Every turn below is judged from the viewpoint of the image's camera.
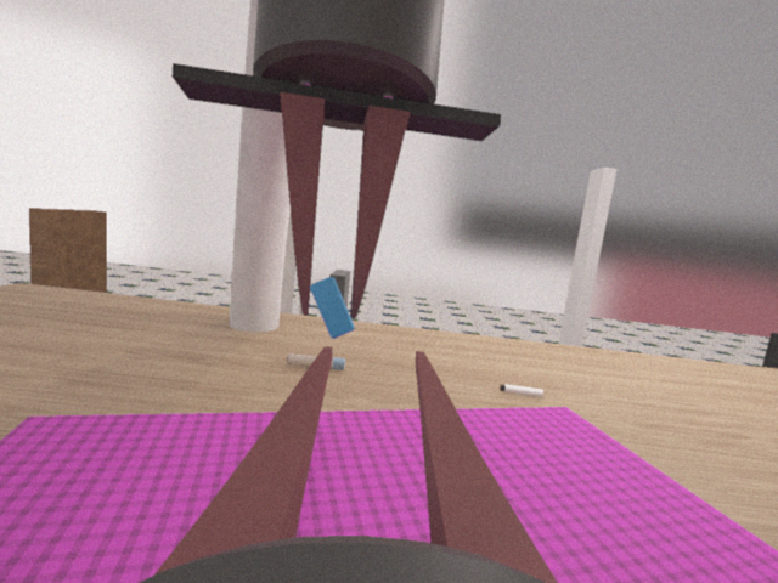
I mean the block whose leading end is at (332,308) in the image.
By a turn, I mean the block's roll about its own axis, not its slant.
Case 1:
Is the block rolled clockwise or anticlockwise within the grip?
anticlockwise

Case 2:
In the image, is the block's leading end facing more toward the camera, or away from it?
toward

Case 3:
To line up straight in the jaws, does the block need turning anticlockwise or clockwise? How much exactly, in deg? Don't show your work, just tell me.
clockwise, 27°
